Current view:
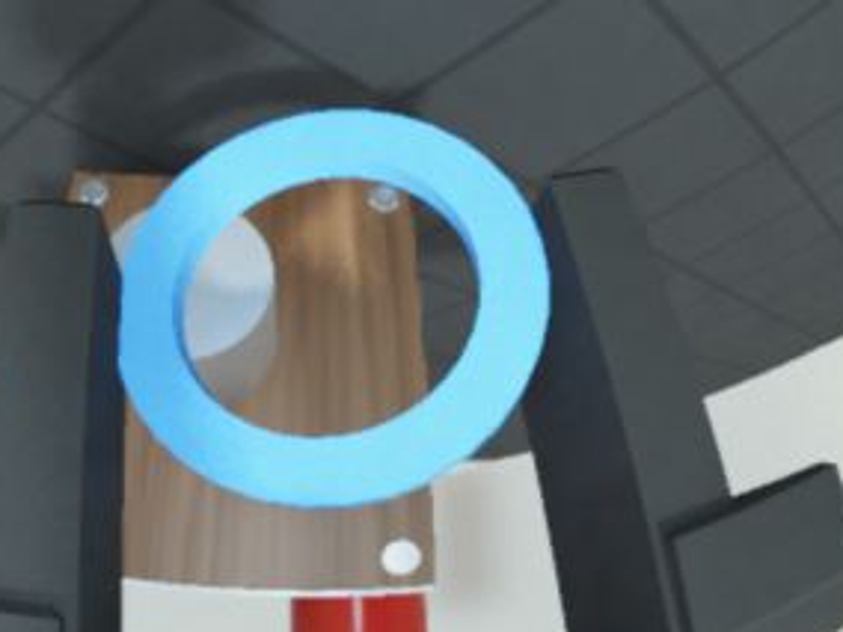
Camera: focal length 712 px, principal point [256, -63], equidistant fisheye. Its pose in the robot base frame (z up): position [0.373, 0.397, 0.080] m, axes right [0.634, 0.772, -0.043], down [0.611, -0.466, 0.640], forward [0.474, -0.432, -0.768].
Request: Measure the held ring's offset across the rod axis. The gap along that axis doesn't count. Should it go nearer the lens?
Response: No

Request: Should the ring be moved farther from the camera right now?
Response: Yes

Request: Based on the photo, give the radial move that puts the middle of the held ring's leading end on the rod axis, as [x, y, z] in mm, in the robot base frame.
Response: [-11.8, -16.0, -11.4]

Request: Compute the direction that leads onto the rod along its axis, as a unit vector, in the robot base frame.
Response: [0.81, -0.59, 0.00]

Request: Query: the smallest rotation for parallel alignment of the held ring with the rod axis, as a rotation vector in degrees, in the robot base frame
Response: [0, 0, -10]

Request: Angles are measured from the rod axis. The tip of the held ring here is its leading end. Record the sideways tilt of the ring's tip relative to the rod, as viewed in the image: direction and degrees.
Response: Right, 10.1°
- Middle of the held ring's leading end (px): [328, 302]
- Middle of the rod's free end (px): [183, 276]
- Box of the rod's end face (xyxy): [95, 200, 272, 359]
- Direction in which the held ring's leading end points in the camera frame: [0.23, 0.76, 0.61]
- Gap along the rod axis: 20.4 mm
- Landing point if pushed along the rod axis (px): [323, 353]
